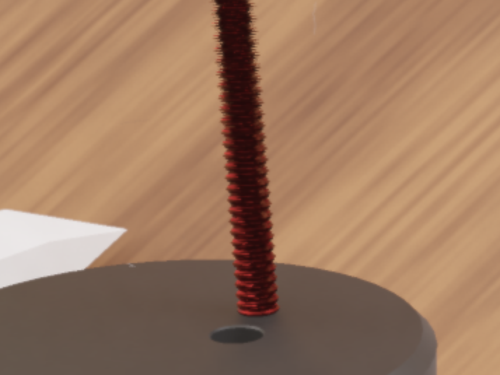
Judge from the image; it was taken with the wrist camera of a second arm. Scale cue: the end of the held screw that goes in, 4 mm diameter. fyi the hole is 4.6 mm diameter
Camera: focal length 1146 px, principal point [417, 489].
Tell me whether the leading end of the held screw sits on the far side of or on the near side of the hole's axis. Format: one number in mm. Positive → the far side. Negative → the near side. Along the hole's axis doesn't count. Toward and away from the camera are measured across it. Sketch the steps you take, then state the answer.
Leading end at [258, 311], hole at [236, 334]
Gap along the axis ≈ 0.2 mm
Pushed straight in, it lands at [258, 313]
Its miss has a component of 19.4 px to the far side
Scale that way ≈ 3.57 px/mm
Offset = 19.4 / 3.57 = 5.4 mm
=> 5.4

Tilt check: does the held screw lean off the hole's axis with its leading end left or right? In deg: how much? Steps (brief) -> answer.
Leading end at [258, 311]
20 mm back along its center line: [239, 82]
If it were straight, that would be at [243, 83]
The difference has a component of 4.0 px left
At about 11.93 px/mm, that's 4.0 / 11.93 = 0.3 mm
Its back end leans asin(0.3 / 20) = 1° that way, so its leading end points right
=> 1 degree right

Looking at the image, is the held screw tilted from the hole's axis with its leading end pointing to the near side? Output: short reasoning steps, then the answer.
If it were straight, the held screw would be seen about 72° from end-on
It's seen about 74° from end-on
Its back end leans 74 - 72 = 2° to the far side, so its leading end points to the near side
=> yes

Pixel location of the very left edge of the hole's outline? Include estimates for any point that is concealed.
[210, 335]

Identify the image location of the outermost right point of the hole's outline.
[263, 332]

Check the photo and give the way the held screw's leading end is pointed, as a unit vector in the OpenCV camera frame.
[0.02, 0.90, 0.43]

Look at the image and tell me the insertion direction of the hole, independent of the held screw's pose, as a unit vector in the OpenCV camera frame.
[0.00, 0.89, 0.45]

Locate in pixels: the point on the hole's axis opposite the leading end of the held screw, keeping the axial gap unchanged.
[236, 331]
